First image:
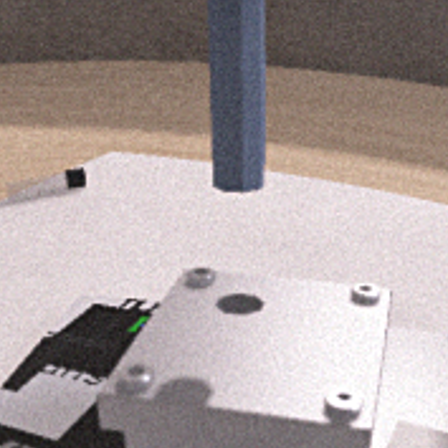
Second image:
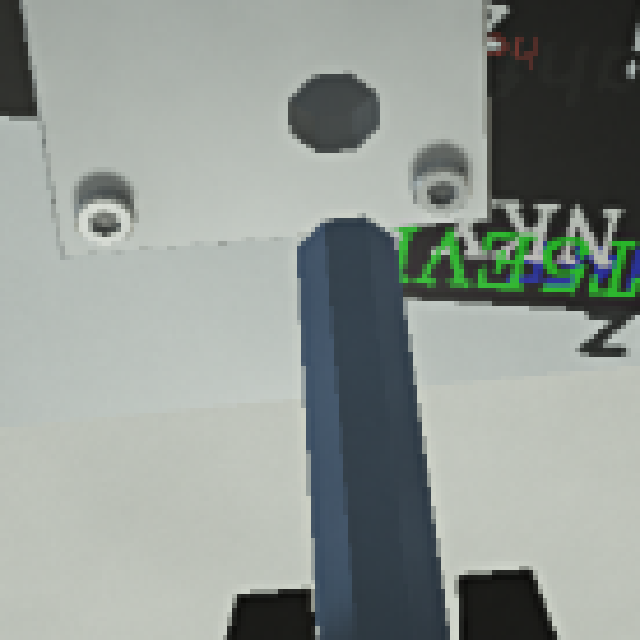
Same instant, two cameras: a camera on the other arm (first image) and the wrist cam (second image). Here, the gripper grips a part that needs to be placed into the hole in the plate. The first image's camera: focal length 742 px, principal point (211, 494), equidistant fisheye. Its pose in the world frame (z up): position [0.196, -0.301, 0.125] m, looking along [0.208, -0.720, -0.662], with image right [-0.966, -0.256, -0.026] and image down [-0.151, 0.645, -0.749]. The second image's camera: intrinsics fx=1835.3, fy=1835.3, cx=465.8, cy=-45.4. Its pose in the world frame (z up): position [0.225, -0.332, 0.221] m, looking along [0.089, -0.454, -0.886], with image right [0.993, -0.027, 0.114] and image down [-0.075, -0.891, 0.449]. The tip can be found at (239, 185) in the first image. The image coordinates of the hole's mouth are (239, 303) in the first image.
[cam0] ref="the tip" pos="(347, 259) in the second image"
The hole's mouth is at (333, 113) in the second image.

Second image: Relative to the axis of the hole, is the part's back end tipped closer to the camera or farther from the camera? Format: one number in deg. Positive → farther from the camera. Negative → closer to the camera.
0
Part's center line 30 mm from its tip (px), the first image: (236, 30)
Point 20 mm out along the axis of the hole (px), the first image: (239, 213)
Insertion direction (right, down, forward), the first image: [0.03, 0.75, 0.66]
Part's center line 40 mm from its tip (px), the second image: (377, 581)
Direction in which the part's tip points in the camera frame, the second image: [-0.11, -0.45, 0.89]
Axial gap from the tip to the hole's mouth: 25.7 mm
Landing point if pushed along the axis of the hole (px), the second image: (333, 114)
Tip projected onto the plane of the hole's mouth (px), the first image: (240, 303)
